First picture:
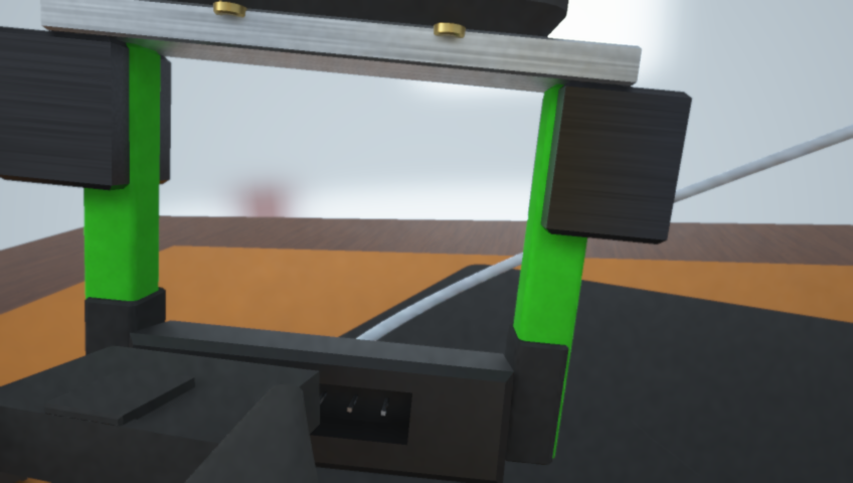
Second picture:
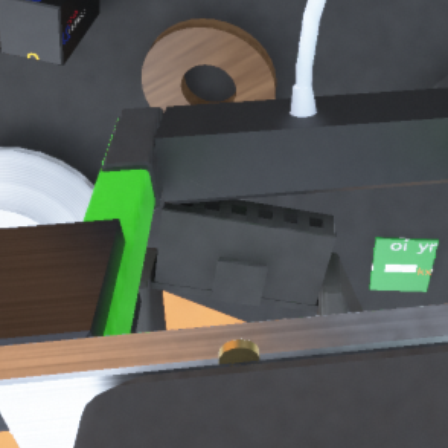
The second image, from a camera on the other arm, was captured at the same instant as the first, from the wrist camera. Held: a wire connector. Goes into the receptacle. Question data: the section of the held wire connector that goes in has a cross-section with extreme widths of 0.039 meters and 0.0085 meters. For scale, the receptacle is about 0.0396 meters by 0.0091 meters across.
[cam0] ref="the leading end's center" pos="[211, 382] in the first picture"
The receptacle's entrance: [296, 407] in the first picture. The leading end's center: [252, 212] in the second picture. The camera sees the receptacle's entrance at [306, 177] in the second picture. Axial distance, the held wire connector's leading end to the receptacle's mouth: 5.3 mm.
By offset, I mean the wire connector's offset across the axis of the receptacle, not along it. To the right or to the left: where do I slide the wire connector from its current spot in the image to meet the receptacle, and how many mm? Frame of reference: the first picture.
To the right, 12.5 mm

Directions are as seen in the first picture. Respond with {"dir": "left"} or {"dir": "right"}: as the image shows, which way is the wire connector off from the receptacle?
{"dir": "left"}

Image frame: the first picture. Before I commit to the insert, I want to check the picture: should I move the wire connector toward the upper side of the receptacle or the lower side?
Move it toward the lower side in the picture.

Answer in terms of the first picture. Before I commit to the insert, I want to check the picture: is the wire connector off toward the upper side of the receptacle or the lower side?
It's off toward the upper side in the picture.

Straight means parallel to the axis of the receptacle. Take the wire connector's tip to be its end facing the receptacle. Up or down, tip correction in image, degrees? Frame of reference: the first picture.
Down 6°

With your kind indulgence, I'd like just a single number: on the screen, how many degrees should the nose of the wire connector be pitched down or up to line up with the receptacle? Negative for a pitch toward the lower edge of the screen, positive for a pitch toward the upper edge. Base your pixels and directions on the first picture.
-6°

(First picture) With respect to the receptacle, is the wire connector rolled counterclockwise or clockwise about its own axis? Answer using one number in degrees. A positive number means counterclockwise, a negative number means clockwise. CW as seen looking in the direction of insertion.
4

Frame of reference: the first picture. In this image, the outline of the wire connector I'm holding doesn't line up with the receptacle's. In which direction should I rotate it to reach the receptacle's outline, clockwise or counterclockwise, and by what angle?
Clockwise, 4°.

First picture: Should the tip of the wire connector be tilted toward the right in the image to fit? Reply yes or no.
no
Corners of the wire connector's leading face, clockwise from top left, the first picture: [113, 344], [320, 370], [320, 423], [116, 392]
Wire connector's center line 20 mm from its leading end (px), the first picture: [108, 441]
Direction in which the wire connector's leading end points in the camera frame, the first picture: [0.26, -0.12, 0.96]
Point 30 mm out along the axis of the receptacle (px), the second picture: [311, 284]
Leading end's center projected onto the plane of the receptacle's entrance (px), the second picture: [250, 191]
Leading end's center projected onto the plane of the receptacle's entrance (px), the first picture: [224, 373]
